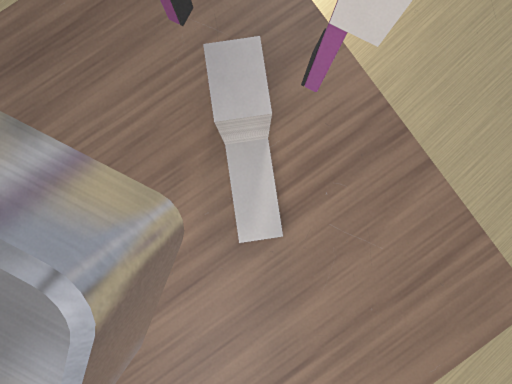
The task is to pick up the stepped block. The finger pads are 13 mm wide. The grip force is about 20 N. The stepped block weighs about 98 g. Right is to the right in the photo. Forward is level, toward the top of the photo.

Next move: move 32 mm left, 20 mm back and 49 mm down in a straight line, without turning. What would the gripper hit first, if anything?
The stepped block
